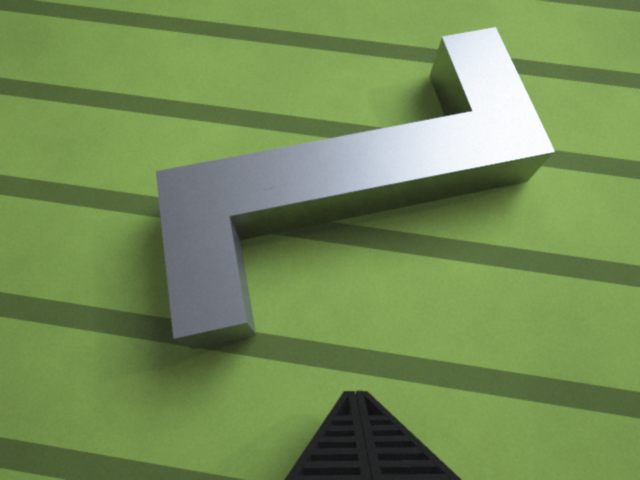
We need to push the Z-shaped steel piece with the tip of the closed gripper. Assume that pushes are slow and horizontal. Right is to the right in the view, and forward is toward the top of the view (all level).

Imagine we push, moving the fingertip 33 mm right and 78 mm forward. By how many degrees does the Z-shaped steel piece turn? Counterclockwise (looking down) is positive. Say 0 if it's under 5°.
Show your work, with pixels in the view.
The push goes from (355, 401) to (447, 150).
In the view, it goes mostly up.
The center of mass is at (354, 176).
The push's line passes right of the center of mass.
Pushing up, right of the center of mass, turns it counterclockwise.
Answer: 11

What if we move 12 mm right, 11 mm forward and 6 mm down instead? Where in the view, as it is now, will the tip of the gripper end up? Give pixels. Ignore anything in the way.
(393, 360)

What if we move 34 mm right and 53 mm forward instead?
(459, 220)

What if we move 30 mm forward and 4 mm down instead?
(351, 296)
